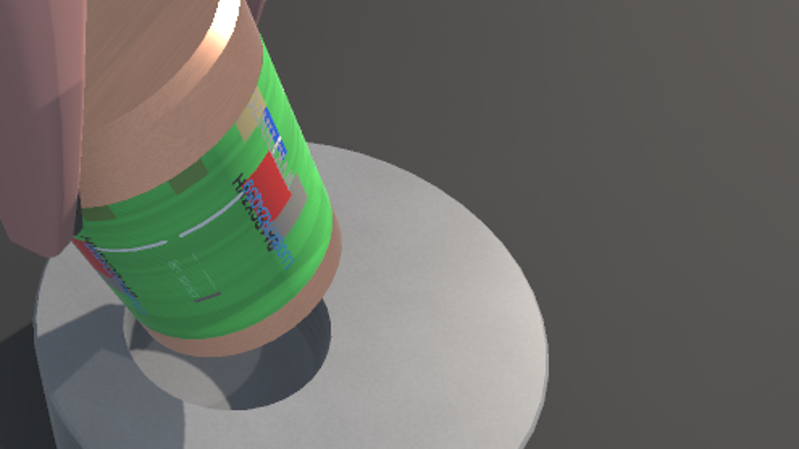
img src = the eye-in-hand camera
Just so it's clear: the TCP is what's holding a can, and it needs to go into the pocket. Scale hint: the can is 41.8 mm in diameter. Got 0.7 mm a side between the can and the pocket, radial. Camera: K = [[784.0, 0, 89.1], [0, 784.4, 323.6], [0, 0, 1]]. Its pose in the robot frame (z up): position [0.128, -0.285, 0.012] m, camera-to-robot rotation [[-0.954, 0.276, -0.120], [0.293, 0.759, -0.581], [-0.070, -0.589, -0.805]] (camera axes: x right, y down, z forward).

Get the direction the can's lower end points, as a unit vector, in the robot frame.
[-0.40, 0.12, -0.91]
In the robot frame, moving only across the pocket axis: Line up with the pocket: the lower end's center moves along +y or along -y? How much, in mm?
+y, 0.2 mm
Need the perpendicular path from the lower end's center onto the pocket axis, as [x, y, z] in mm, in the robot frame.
[0.7, 0.2, 0.0]
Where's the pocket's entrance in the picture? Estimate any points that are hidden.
(225, 321)
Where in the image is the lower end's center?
(234, 268)
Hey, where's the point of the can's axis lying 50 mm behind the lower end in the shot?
(116, 77)
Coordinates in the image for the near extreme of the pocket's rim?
(215, 409)
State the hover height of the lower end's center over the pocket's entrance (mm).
16.8 mm
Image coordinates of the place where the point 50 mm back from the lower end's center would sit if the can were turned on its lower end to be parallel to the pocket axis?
(262, 41)
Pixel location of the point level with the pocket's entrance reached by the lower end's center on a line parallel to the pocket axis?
(228, 319)
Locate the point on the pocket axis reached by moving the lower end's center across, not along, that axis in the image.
(231, 269)
